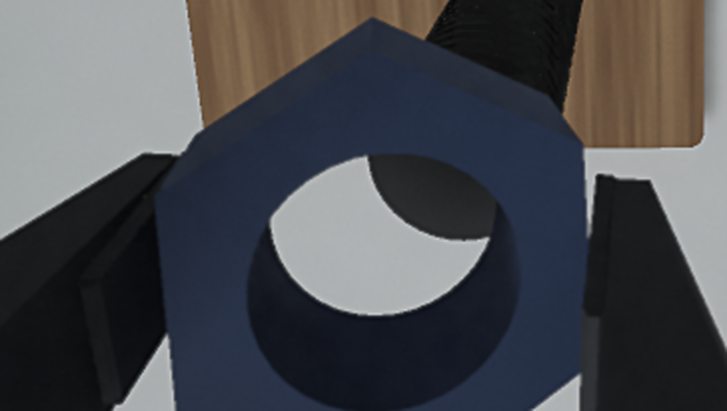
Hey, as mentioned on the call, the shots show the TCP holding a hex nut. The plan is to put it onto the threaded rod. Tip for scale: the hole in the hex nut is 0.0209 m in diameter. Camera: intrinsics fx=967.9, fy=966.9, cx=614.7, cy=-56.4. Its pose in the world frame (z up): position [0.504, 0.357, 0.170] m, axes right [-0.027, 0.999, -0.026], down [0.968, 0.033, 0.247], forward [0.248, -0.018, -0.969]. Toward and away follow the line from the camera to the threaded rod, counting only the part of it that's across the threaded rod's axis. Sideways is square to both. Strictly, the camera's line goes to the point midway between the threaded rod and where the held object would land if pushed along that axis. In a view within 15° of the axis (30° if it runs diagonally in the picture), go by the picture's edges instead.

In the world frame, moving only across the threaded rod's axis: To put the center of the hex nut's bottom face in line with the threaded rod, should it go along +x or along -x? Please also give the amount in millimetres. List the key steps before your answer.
Move right ≈ 4.6 mm, along [0.39, 0.92, 0.00]
Move farther from the camera ≈ -2.0 mm, along [0.92, -0.39, 0.00]
x: 4.6 × 0.39 + -2.0 × 0.92 = 0.0 mm
Answer: 0.0 mm
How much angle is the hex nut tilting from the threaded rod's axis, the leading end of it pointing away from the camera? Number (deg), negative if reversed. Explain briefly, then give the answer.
Leading end at (386, 208)
10 mm back along its center line: (387, 249)
If it were straight, that would be at (356, 269)
The difference has a component of 26.3 px closer to the camera
At about 10.35 px/mm, that's 26.3 / 10.35 = 2.5 mm
Its rear end leans asin(2.5 / 10) = 14° that way, so its leading end points farther from the camera
Answer: 14
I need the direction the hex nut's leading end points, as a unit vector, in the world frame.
[0.17, -0.26, -0.95]
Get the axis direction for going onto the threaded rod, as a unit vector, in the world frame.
[0.00, 0.00, -1.00]
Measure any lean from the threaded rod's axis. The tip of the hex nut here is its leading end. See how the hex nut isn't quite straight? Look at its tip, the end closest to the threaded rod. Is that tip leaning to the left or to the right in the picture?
Left
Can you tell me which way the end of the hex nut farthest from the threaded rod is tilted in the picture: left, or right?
Right
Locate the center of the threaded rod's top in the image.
(457, 161)
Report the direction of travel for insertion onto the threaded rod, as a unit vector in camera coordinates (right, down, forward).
[0.03, -0.25, 0.97]
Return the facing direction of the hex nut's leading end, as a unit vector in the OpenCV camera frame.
[-0.24, -0.08, 0.97]
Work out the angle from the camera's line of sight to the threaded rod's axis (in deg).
29
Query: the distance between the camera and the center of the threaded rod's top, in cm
10.5 cm
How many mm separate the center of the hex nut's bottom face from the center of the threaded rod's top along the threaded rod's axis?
9.8 mm
